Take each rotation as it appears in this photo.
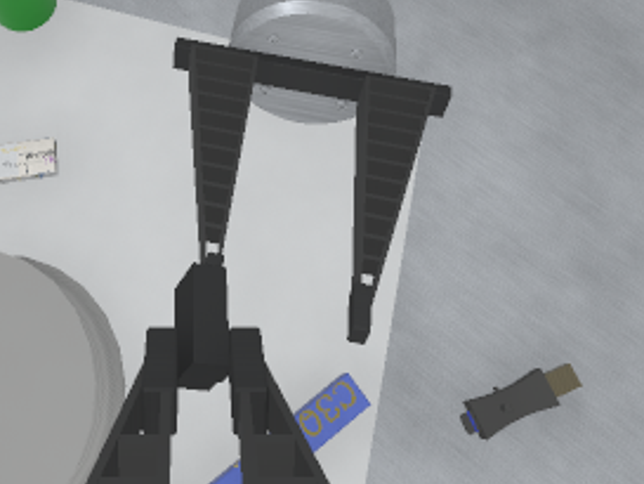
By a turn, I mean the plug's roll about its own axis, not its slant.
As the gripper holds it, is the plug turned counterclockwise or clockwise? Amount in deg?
Clockwise, 18.0°

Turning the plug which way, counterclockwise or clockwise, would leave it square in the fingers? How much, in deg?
Counterclockwise, 18.0°
